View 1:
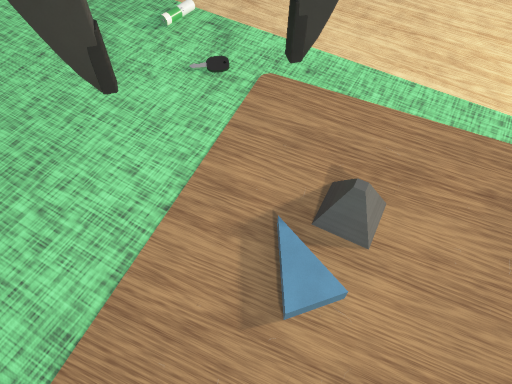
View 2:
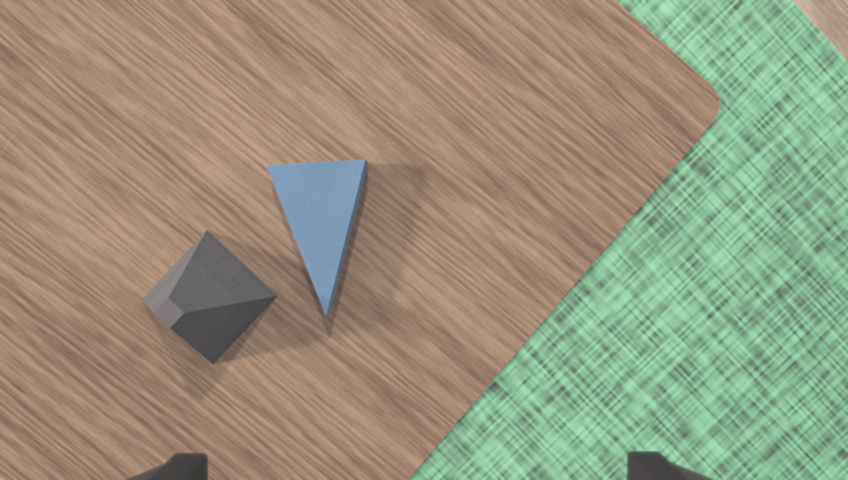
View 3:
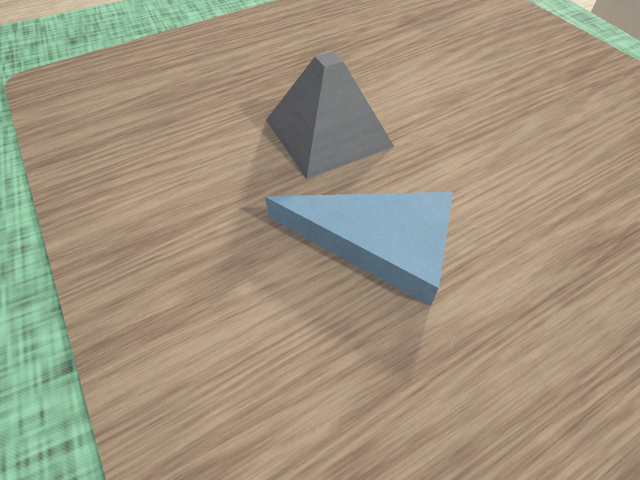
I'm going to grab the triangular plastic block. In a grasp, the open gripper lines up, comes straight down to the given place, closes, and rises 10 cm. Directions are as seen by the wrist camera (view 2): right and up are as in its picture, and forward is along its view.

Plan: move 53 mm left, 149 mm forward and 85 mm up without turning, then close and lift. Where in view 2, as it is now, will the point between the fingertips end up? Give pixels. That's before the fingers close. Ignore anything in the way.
(317, 163)

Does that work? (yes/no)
yes
